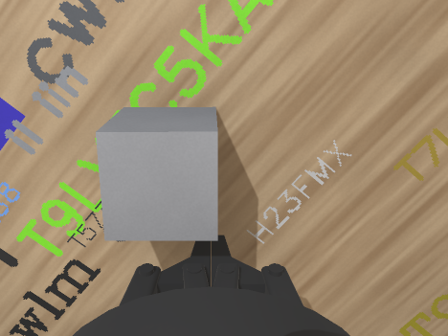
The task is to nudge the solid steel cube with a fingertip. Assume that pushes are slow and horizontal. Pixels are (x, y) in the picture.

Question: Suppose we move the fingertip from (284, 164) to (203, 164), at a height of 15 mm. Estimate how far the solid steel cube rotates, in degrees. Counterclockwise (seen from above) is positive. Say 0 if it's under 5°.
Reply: 0
